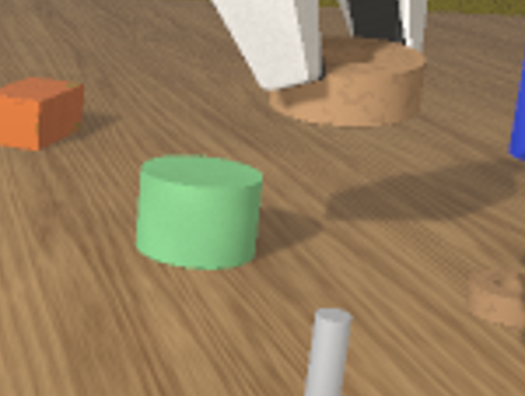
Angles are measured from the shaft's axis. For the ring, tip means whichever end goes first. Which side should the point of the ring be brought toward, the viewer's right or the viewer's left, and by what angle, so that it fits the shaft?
The viewer's left, 2.7°

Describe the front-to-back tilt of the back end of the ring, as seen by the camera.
Leaning toward the camera

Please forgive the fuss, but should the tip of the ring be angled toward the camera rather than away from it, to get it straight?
Yes

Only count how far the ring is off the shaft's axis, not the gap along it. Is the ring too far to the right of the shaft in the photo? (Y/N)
N

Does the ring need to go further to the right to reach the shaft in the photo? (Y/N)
Y
